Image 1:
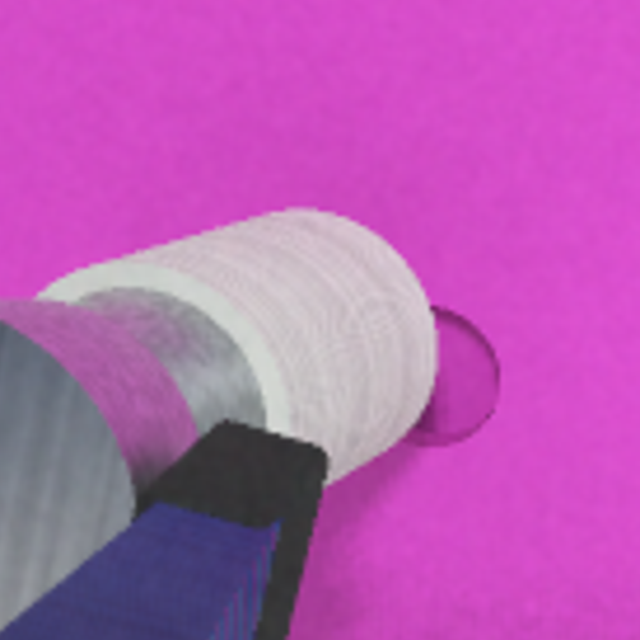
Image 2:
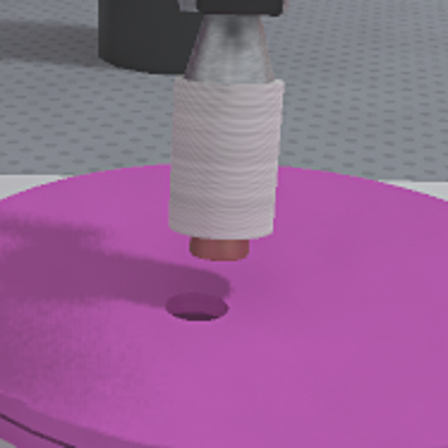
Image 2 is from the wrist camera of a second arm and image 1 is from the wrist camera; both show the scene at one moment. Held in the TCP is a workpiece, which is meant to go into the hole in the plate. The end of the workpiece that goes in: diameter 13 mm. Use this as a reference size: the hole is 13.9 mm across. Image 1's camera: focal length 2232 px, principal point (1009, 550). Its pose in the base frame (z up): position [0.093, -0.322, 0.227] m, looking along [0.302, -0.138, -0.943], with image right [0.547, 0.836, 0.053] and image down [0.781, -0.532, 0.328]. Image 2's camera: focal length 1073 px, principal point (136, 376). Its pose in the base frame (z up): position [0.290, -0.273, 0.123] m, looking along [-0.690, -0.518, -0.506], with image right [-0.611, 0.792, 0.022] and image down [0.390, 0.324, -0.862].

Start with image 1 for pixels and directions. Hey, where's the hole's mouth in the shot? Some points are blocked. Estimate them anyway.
(426, 377)
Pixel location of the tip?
(338, 328)
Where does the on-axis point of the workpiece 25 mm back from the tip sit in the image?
(215, 382)
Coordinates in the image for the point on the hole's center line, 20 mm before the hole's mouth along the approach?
(382, 436)
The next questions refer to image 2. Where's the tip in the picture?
(218, 254)
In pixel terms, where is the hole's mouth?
(196, 306)
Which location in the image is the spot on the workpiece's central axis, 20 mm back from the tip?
(224, 162)
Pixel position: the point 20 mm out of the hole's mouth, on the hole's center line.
(201, 220)
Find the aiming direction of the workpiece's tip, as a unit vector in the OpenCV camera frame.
[-0.03, 0.93, 0.36]
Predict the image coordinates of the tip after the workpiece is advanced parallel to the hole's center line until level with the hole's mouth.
(216, 292)
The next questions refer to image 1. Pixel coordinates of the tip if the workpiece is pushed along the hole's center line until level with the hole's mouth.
(361, 305)
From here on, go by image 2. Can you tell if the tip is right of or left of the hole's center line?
right
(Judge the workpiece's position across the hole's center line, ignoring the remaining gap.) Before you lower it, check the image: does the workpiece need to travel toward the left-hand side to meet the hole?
Yes
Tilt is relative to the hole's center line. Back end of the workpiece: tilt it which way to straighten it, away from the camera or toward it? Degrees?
Toward the camera, 10°
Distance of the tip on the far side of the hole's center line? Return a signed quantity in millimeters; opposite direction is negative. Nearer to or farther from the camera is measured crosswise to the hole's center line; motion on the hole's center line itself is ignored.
7.9
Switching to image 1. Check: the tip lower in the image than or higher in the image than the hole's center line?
higher
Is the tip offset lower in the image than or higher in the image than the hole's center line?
higher
